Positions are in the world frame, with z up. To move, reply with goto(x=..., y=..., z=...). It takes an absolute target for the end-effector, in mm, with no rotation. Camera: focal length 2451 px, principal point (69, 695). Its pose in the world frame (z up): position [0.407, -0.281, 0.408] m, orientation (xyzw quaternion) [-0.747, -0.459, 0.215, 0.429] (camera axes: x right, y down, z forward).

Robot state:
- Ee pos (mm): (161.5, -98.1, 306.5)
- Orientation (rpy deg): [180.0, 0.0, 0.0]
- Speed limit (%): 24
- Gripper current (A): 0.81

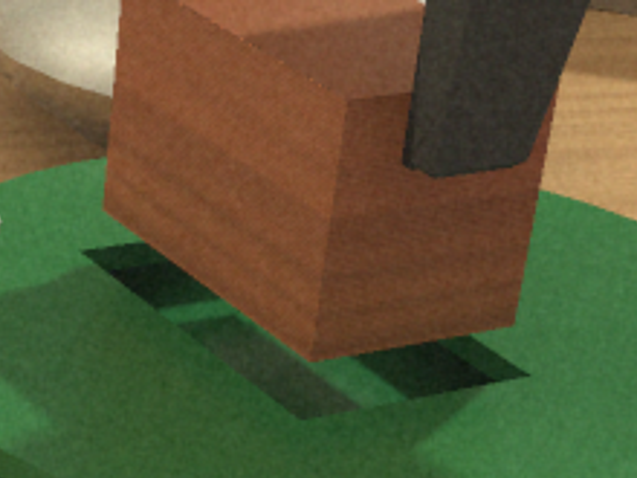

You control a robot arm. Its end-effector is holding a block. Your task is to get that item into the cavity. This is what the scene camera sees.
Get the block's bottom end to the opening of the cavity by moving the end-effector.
goto(x=161.5, y=-97.8, z=300.1)
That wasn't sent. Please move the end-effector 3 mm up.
goto(x=161.5, y=-98.1, z=309.5)
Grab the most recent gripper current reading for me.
0.81 A
